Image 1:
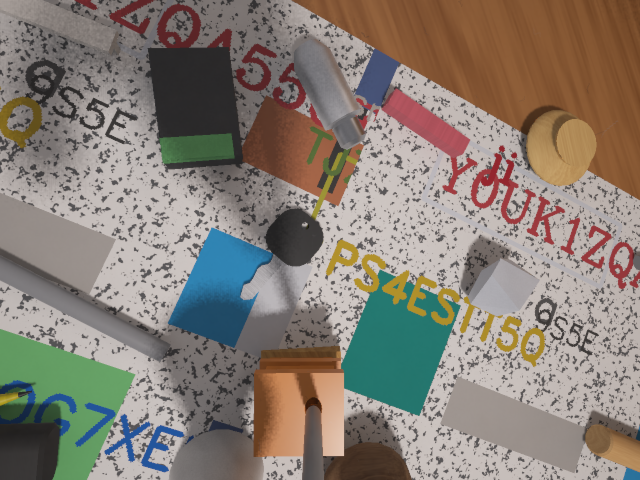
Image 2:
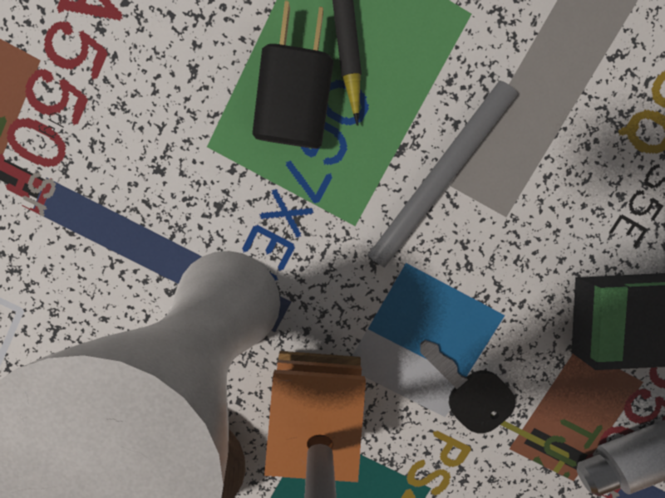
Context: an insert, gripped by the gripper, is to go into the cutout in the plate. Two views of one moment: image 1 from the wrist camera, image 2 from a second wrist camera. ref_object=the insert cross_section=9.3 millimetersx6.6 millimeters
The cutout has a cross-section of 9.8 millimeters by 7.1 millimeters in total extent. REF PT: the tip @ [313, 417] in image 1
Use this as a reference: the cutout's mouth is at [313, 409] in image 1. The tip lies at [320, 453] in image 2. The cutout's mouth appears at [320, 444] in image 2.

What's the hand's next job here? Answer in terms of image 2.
It's lined up and straight, so push it straight in.
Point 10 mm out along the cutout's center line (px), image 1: [313, 419]
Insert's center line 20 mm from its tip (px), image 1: [313, 442]
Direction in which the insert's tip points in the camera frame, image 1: [-0.02, 0.03, 1.00]
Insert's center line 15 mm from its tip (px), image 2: [320, 474]
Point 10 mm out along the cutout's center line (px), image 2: [320, 456]
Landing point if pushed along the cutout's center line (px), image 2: [320, 444]
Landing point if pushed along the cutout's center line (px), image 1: [313, 409]
